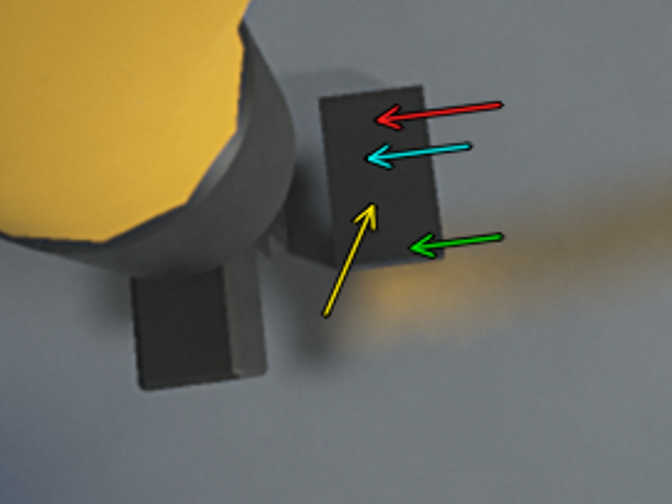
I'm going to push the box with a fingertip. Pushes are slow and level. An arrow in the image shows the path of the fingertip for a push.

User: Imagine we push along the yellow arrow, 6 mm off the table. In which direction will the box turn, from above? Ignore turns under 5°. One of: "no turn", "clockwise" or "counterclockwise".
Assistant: no turn
